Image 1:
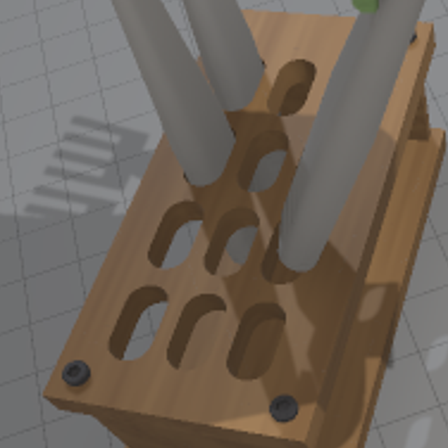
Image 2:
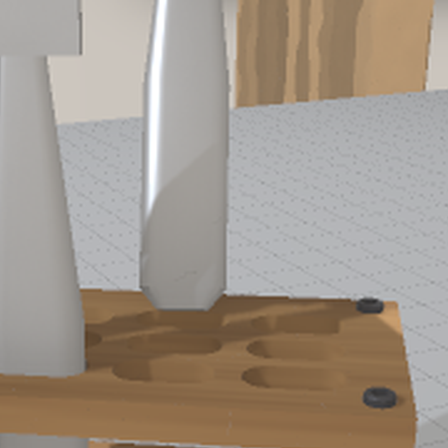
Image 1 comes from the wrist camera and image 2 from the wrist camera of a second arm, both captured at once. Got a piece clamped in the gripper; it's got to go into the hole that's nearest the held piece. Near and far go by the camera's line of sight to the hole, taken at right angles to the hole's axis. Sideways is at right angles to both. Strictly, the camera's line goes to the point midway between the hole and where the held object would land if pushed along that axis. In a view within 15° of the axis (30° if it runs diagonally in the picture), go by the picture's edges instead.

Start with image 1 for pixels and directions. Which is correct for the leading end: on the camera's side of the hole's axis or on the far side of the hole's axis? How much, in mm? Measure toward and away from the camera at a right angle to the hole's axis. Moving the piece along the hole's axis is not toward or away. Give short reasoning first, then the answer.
Image 1: leading end at (295, 245), hole at (288, 248)
Image 2: leading end at (182, 309), hole at (181, 319)
Let g be the gap along the axis, d the offset away from image 1's camera, and s the offset to the right in image 1
s ≈ 1.5 mm
In image 1 it looks 0.1 mm out along the axis: 0.62 g + 0.78 d - 0.01 s = 0.1
In image 2 it looks 1.8 mm out along the axis: 0.94 g - 0.17 d + 0.31 s = 1.8
Solving: g = 1.3 mm, d = -0.9 mm
Final answer: Camera's side, 0.9 mm
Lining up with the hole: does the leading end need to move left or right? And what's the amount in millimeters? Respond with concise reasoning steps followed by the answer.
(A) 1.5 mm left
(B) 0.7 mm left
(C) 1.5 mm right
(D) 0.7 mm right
Leading end at (295, 245), hole at (288, 248)
Gap along the axis ≈ 1.3 mm
Pushed straight in, it lands at (297, 249)
Its miss has a component of 7.4 px right
Scale that way ≈ 4.88 px/mm
Offset = 7.4 / 4.88 = 1.5 mm
Final answer: A
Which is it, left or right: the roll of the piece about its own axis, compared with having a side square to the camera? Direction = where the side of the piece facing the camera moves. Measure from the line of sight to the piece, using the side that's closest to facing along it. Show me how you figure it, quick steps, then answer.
Across its leading end, its midline runs from (283, 243) to (307, 247)
Square to the camera, that would run from (284, 240) to (306, 250)
So it's rolled about 14° right
Final answer: Right
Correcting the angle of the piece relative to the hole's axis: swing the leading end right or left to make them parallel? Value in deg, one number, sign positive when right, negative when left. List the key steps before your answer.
Leading end at (295, 245)
50 mm back along its center line: (364, 77)
If it were straight, that would be at (215, 48)
The difference has a component of 126.8 px right
At about 6.64 px/mm, that's 126.8 / 6.64 = 19.1 mm
Its tail end leans asin(19.1 / 50) = 22° that way, so its leading end points left
Final answer: 22
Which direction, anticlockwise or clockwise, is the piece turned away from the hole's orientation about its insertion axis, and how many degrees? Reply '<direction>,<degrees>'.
anticlockwise,12
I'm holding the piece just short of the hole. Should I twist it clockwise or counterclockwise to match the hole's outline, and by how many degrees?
Clockwise, 12 degrees.
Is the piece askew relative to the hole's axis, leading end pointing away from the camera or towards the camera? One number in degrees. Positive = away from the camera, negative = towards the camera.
14
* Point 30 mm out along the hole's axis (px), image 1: (245, 146)
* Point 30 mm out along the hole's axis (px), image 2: (182, 161)
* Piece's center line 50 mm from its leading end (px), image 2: (187, 50)
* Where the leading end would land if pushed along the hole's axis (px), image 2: (182, 316)
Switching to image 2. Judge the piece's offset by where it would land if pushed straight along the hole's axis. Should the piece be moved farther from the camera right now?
No
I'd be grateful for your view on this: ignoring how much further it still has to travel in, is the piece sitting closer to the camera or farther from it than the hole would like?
farther
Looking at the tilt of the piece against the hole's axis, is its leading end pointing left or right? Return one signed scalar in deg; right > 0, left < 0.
-1
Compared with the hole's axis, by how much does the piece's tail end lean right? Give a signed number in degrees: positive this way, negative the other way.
1
